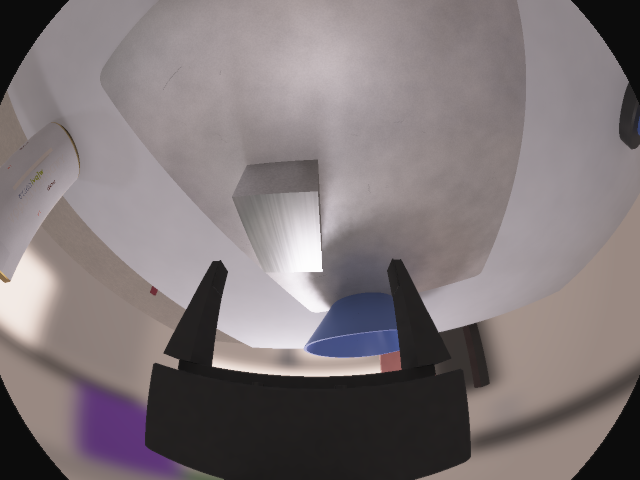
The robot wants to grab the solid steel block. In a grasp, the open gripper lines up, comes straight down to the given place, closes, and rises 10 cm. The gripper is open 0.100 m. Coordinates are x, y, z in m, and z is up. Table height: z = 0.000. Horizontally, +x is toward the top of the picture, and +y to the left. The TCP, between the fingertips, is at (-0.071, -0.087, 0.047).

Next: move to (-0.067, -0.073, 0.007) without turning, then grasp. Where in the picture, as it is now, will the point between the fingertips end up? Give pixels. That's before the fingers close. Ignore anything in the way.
(286, 214)

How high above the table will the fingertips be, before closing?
0.007 m

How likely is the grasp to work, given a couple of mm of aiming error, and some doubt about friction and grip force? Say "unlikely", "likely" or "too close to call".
likely

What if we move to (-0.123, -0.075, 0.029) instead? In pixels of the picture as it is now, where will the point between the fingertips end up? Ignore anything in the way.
(295, 282)

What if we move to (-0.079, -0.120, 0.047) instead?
(360, 273)

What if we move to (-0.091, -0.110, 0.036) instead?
(341, 269)

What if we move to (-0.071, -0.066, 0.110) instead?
(256, 378)
